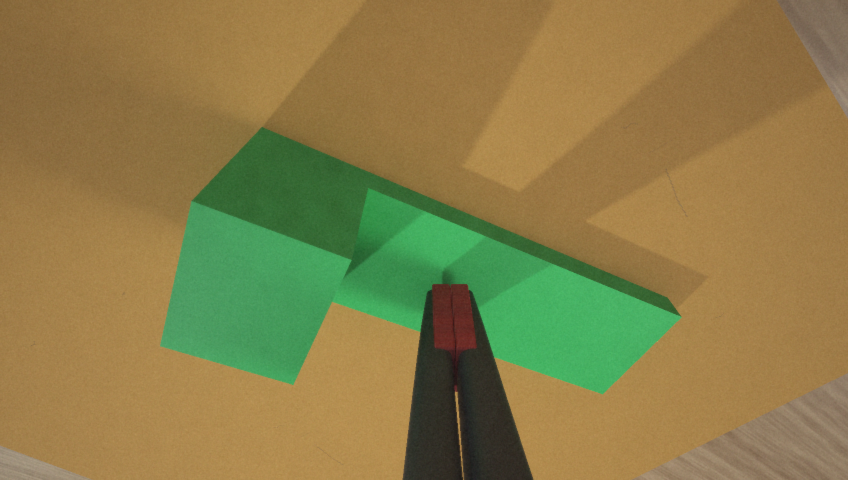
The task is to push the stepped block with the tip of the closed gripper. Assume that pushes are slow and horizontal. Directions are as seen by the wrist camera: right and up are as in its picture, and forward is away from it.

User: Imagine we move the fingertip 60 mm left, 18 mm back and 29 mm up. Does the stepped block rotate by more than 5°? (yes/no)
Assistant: no

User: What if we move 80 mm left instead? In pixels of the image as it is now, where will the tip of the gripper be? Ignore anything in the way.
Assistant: [211, 304]

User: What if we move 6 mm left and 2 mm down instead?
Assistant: [431, 311]
